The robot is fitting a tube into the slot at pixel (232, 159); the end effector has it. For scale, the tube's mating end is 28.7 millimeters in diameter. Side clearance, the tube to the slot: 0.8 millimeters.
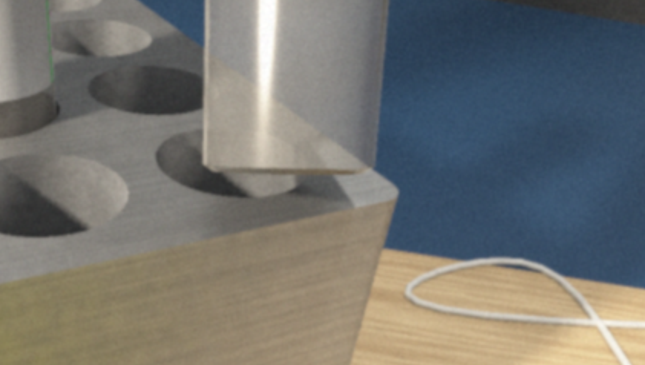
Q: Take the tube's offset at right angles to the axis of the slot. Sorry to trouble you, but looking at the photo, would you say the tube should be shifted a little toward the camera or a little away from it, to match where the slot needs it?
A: away

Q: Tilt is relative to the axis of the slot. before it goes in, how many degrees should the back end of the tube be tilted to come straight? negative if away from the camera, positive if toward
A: +23.6°

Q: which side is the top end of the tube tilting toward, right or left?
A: left

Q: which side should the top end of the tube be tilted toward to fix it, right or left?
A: right

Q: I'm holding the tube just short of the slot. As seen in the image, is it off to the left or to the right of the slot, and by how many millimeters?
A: To the right, 10 mm
